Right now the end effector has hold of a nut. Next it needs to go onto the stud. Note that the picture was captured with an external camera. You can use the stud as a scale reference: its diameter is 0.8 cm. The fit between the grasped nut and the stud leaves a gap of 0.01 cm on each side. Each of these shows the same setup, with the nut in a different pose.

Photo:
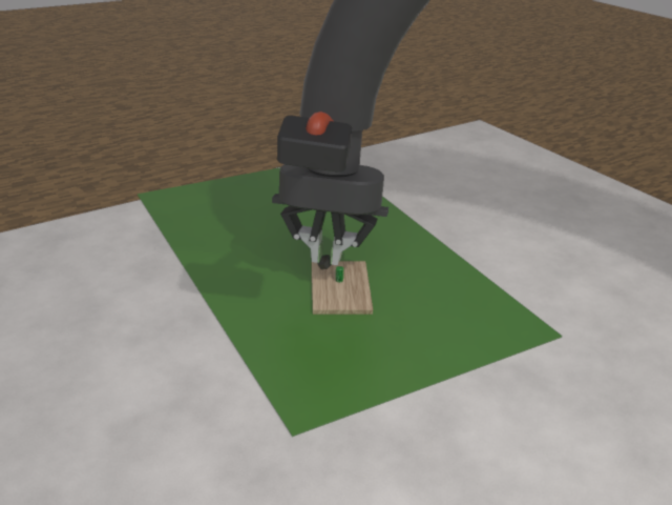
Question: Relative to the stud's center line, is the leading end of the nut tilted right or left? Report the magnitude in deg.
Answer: Right, 31°

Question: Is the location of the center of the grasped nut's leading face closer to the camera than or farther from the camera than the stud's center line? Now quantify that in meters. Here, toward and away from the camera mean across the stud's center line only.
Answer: Closer, 0.001 m

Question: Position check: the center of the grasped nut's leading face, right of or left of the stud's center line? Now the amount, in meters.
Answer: Left, 0.012 m

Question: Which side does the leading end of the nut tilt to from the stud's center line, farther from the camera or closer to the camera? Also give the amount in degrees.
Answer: Farther, 7°

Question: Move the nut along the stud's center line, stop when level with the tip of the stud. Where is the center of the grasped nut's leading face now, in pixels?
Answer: (326,267)

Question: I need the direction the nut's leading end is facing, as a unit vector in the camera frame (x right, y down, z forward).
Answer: [0.48, 0.69, 0.54]

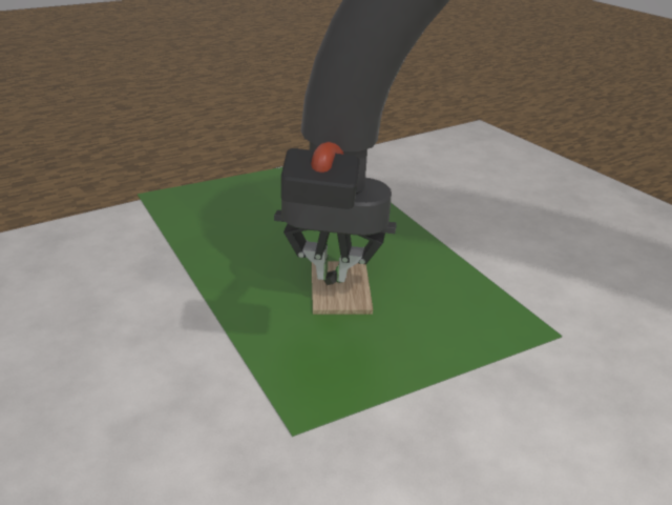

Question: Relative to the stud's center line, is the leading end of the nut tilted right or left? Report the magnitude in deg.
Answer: Right, 28°

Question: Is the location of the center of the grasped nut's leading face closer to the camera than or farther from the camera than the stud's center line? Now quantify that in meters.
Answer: Closer, 0.028 m

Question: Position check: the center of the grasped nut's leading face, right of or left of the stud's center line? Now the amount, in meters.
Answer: Left, 0.006 m

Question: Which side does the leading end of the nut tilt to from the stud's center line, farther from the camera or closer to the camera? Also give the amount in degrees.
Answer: Closer, 5°

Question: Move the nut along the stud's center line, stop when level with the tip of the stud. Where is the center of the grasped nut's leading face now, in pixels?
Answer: (332,284)

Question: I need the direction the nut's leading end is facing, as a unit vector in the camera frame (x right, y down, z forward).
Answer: [0.44, 0.81, 0.39]

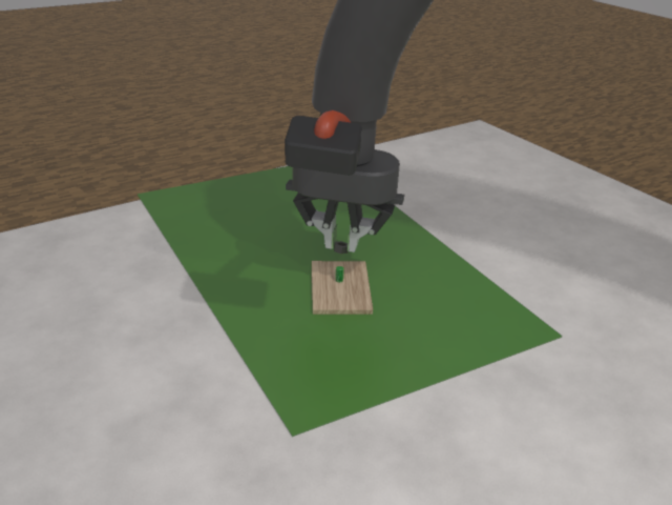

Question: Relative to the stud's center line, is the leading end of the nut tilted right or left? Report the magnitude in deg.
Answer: Left, 7°

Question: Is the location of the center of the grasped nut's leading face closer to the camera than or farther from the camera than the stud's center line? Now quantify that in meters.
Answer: 0.000 m

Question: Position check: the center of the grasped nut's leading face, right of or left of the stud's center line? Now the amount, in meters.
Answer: 0.000 m

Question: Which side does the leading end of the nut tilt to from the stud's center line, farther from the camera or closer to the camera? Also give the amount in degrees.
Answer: Closer, 8°

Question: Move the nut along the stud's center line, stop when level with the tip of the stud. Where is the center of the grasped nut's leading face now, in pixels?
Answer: (339,267)

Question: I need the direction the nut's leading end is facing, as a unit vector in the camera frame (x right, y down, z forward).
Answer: [-0.16, 0.91, 0.39]

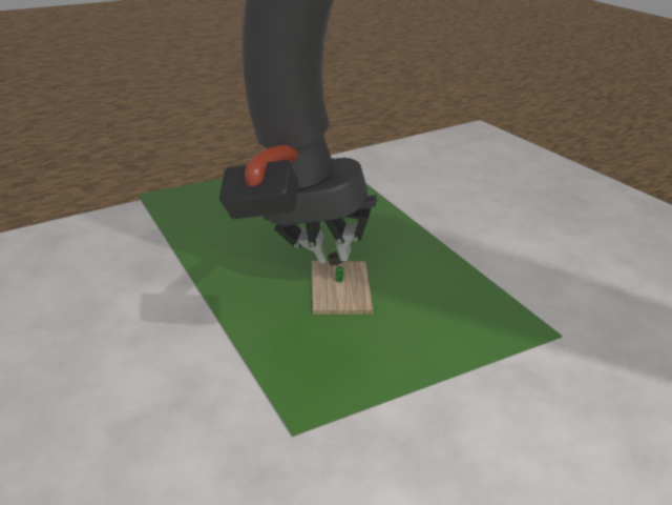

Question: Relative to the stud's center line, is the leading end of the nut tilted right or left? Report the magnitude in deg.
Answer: Right, 17°

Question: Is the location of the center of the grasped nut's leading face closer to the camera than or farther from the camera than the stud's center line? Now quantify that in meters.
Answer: 0.000 m

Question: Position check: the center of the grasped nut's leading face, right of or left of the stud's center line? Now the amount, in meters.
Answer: Left, 0.004 m

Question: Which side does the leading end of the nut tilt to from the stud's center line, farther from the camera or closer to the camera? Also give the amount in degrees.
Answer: Farther, 4°

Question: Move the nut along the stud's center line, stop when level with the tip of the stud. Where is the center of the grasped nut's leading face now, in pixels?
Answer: (336,267)

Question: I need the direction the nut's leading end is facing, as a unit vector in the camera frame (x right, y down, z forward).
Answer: [0.27, 0.79, 0.55]

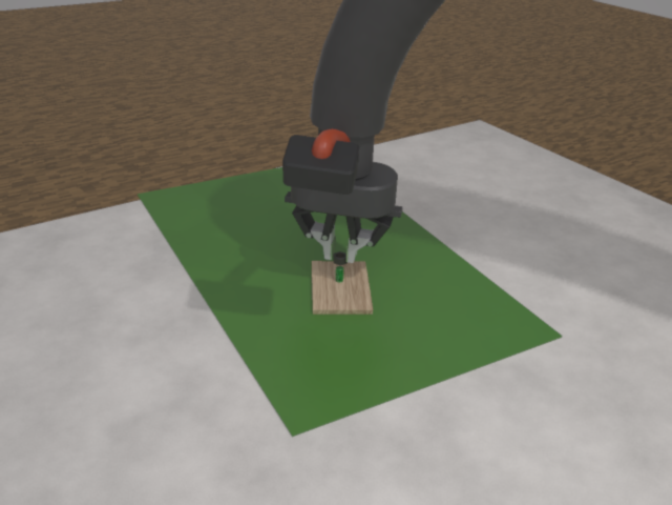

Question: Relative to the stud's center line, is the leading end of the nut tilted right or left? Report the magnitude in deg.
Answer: 0°

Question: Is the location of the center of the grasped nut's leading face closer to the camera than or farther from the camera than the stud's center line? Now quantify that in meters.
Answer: 0.000 m

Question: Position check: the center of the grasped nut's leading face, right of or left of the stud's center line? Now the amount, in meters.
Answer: 0.000 m

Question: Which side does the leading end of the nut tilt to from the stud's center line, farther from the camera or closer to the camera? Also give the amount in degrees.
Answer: 0°

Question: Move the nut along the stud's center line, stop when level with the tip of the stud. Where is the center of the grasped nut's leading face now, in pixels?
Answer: (339,268)

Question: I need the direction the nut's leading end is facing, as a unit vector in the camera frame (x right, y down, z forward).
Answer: [-0.03, 0.86, 0.52]

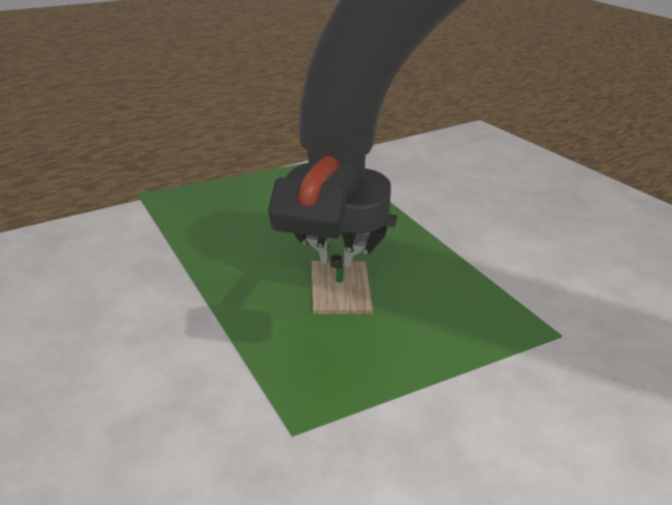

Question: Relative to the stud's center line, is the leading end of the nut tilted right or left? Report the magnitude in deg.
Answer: Right, 2°

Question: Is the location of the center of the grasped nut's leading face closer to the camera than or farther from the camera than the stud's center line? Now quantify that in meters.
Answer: Farther, 0.001 m

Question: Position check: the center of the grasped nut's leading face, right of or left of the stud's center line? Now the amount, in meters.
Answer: Left, 0.003 m

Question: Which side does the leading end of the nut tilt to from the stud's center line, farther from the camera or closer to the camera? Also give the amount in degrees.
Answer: Farther, 11°

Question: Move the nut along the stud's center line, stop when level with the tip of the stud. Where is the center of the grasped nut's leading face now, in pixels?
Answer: (336,267)

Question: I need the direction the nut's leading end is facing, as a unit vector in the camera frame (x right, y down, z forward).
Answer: [0.01, 0.75, 0.66]

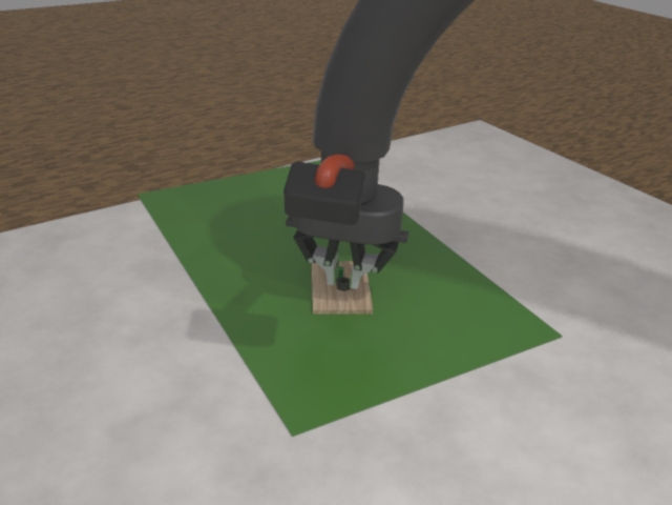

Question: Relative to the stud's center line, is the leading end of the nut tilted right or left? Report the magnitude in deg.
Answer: 0°

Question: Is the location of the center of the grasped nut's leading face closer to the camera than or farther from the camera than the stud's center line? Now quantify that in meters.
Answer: Closer, 0.033 m

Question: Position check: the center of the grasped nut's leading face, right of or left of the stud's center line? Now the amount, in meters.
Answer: Right, 0.004 m

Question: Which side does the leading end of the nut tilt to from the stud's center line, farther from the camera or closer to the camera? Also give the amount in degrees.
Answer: 0°

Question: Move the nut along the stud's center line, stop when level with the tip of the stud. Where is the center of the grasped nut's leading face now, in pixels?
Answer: (343,287)

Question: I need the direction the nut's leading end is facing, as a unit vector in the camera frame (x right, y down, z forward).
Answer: [-0.03, 0.86, 0.52]

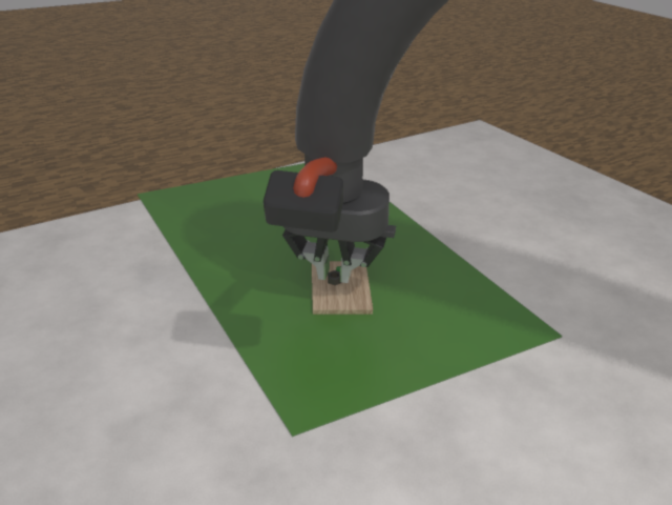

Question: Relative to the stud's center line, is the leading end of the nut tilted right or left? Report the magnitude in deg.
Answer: Right, 2°

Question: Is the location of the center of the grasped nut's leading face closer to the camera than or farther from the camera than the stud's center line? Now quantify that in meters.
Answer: Closer, 0.023 m

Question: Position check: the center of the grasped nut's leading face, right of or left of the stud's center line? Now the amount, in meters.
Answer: Left, 0.004 m

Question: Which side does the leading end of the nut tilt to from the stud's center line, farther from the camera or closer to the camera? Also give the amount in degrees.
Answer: Farther, 4°

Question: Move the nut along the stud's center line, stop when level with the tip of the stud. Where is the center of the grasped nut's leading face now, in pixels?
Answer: (334,281)

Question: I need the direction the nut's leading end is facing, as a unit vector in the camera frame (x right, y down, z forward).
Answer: [0.01, 0.82, 0.57]
